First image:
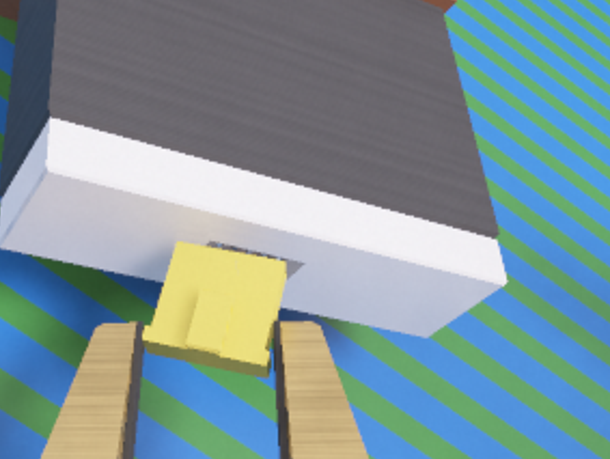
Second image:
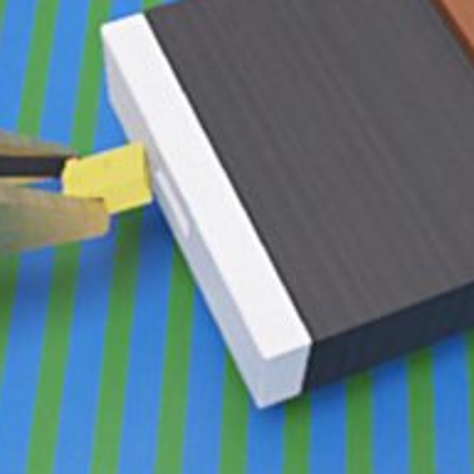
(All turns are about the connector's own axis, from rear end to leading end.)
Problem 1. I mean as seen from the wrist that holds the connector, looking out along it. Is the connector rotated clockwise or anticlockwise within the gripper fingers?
anticlockwise
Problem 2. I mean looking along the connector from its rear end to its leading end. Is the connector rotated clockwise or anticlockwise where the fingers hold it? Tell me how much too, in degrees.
anticlockwise, 5°
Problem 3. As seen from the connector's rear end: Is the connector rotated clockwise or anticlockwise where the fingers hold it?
anticlockwise
